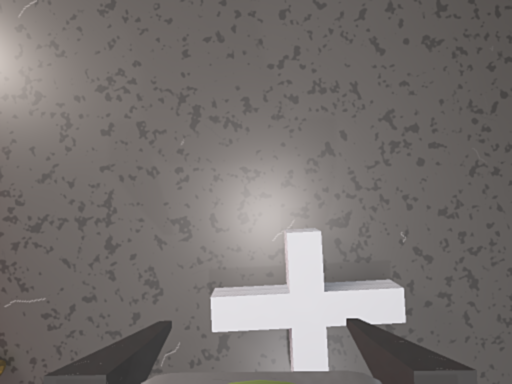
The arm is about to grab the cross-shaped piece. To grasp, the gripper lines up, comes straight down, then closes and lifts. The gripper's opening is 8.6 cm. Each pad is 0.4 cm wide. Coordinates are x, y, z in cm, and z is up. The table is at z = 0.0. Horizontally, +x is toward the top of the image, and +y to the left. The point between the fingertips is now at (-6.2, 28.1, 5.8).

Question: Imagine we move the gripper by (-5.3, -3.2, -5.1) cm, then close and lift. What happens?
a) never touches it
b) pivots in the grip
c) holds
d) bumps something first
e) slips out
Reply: c

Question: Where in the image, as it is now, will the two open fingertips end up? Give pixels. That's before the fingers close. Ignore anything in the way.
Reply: (241, 375) and (374, 374)

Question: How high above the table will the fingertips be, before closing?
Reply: 0.7 cm
